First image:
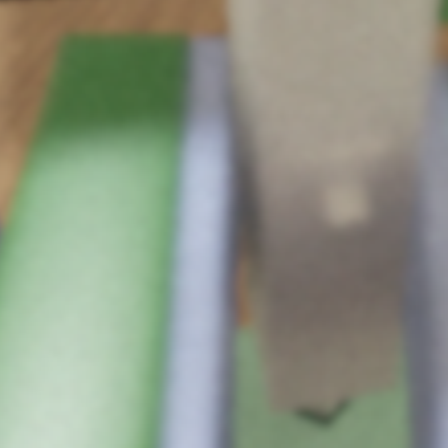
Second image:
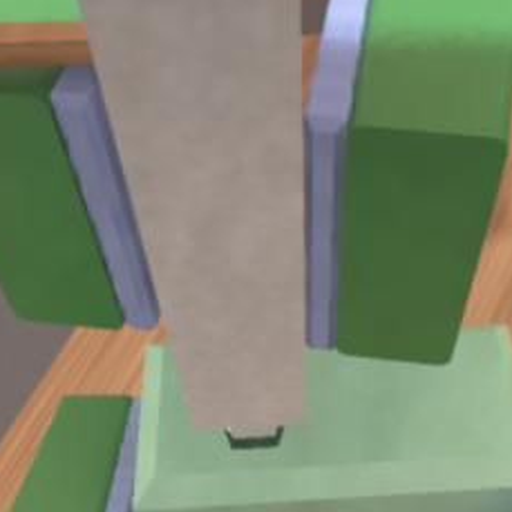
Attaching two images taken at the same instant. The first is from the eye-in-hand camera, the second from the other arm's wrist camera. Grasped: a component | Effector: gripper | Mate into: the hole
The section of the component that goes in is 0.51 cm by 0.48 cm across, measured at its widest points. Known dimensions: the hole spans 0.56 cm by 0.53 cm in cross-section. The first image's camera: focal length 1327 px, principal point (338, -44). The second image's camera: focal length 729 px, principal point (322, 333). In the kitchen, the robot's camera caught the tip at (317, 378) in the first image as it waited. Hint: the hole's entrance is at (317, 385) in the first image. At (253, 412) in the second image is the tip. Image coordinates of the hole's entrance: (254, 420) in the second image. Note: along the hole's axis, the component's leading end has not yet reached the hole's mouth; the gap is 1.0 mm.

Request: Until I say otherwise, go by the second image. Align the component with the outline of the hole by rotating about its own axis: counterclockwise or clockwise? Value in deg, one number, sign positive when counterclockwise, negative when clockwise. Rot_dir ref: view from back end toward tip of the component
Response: 0
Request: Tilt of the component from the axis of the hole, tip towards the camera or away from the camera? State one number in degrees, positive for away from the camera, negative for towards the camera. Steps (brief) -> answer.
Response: If it were straight, the component would be seen about 30° from end-on
It's seen about 30° from end-on
Its back end leans 30 - 30 = 0°
So: 0
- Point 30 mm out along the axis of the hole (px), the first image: (321, 86)
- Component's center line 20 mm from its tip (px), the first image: (320, 196)
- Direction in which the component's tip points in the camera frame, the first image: [-0.02, 0.70, 0.71]
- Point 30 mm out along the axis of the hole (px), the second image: (211, 75)
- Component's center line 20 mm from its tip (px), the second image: (229, 222)
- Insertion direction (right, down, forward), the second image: [-0.01, 0.59, 0.81]
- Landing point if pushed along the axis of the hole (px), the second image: (254, 419)
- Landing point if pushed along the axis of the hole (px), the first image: (317, 386)
